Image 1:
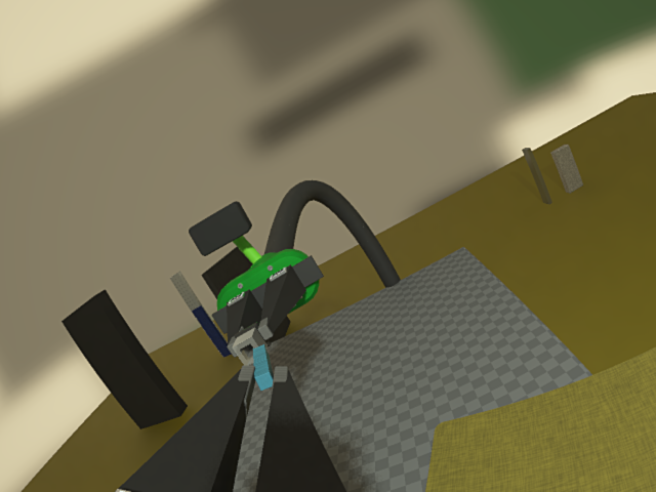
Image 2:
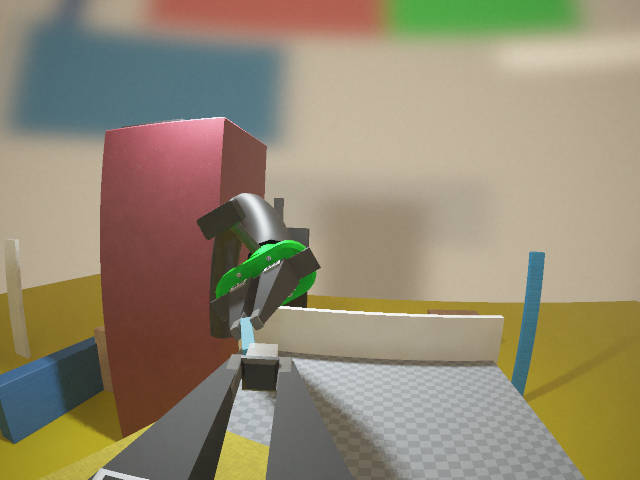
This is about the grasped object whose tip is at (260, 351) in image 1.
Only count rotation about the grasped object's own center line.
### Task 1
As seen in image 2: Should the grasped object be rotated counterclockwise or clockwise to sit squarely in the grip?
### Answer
Counterclockwise
